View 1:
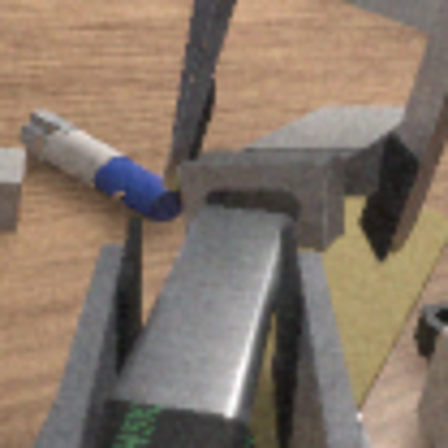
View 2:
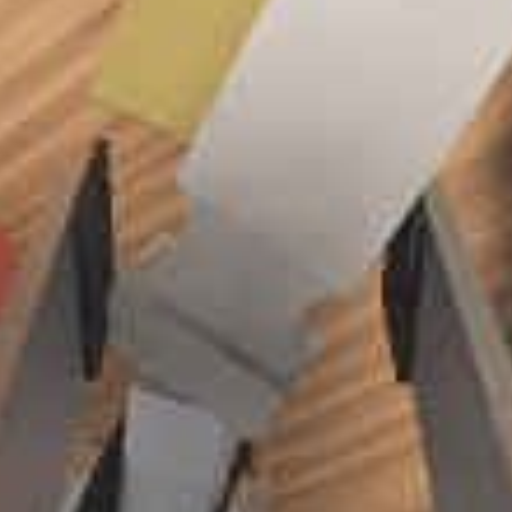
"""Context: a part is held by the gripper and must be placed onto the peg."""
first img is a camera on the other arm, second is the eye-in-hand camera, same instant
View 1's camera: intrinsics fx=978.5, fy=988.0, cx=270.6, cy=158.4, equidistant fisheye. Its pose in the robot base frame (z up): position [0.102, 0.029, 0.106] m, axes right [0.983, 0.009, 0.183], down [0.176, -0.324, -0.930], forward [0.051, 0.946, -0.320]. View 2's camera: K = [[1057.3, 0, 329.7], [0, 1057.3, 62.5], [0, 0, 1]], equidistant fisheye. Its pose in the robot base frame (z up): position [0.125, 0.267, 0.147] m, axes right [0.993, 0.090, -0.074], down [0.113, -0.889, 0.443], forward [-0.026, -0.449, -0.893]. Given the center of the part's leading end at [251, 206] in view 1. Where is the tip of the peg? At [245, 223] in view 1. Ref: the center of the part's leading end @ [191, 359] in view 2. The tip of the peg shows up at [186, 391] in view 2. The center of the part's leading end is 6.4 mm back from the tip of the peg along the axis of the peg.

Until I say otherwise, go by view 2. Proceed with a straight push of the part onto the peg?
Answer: No. Tilt the part's back end 16 deg left and 3 deg toward the camera, pivoting on its leading end. Twist it 10 deg counterclockwise, as seen from its back end. Then push it straight on.

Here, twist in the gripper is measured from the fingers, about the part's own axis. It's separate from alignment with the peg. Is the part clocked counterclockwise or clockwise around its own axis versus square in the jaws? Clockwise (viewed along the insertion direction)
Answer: clockwise
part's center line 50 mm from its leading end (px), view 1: [346, 144]
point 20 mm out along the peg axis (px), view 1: [262, 175]
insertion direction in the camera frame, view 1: [-0.12, 0.35, -0.93]
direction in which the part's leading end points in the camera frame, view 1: [-0.37, 0.21, -0.90]
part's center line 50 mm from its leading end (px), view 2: [380, 44]
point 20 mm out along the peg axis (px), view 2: [204, 282]
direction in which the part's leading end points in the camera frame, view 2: [-0.46, 0.79, 0.40]
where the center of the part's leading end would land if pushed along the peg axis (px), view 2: [186, 391]
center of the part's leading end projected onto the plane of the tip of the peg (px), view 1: [245, 223]

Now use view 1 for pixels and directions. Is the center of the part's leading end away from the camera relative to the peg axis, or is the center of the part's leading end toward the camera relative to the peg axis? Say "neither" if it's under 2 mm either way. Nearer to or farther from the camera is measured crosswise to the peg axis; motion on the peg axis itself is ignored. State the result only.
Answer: neither

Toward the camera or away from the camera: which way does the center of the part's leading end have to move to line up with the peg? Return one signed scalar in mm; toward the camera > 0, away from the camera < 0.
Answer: -0.1
